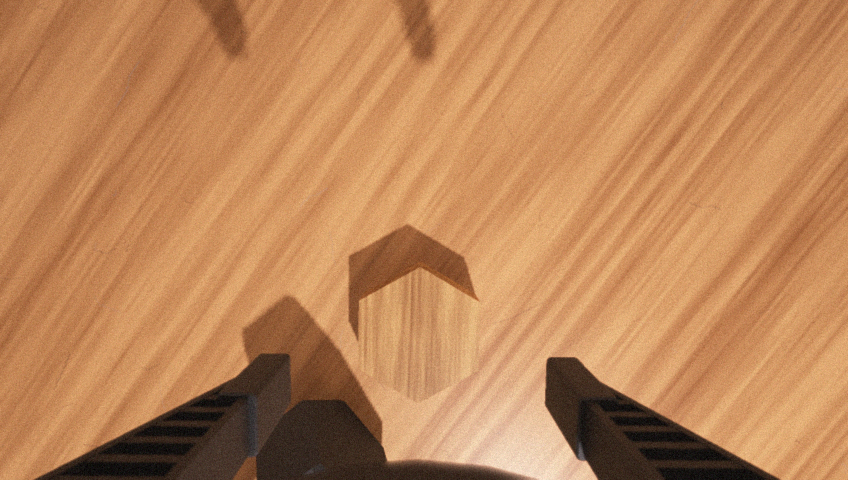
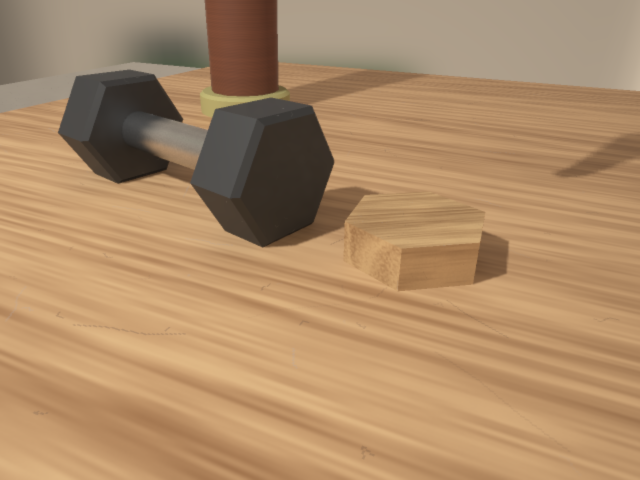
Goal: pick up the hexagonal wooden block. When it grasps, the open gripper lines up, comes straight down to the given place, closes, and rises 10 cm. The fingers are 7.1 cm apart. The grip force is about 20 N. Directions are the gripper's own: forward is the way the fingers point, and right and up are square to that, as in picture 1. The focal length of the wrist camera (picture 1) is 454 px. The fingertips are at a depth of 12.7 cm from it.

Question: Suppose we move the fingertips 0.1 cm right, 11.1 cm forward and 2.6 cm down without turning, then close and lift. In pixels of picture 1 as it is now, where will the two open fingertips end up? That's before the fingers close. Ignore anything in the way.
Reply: (353, 343) and (487, 344)

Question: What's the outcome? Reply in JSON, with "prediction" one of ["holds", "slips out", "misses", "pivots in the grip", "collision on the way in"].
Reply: {"prediction": "holds"}
